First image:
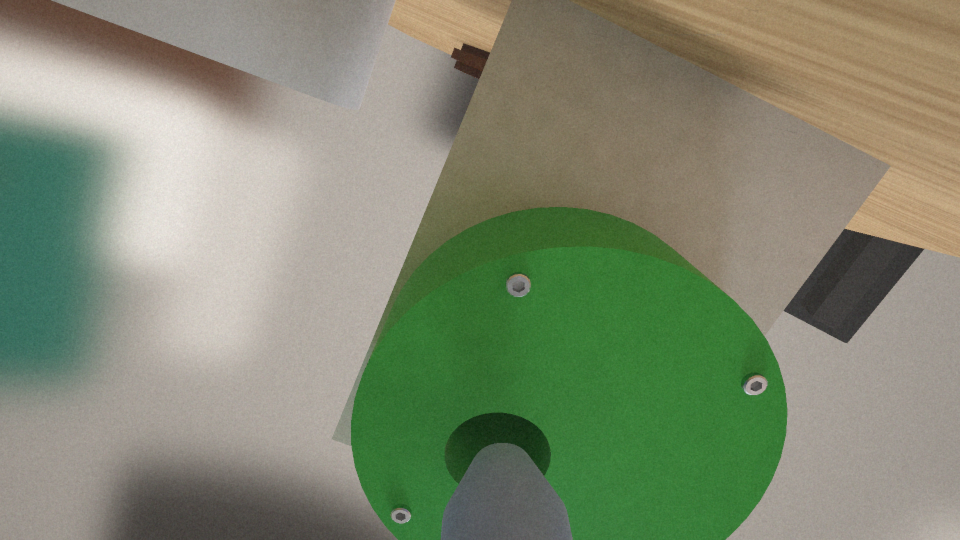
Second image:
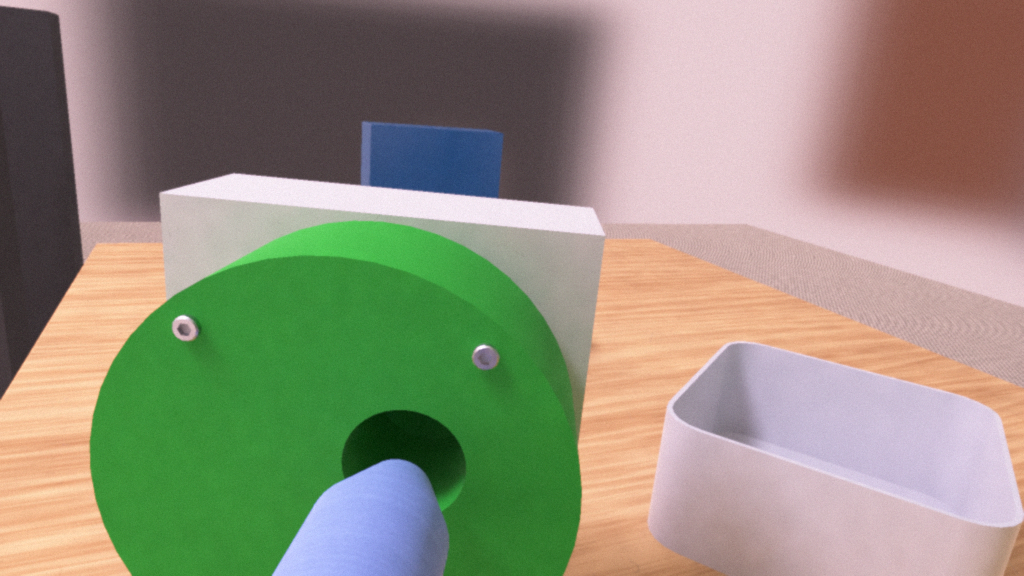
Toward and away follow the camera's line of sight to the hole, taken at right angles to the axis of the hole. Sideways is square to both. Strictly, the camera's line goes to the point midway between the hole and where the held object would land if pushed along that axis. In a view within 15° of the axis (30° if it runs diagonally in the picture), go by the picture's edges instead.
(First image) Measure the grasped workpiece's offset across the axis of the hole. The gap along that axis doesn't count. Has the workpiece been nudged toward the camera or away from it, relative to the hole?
Toward it
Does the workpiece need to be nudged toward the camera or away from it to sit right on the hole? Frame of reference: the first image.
Away from it
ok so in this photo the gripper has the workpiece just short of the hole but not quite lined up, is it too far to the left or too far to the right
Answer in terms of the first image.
too far to the right
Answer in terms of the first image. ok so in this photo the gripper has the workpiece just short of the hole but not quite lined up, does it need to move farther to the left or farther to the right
farther to the left
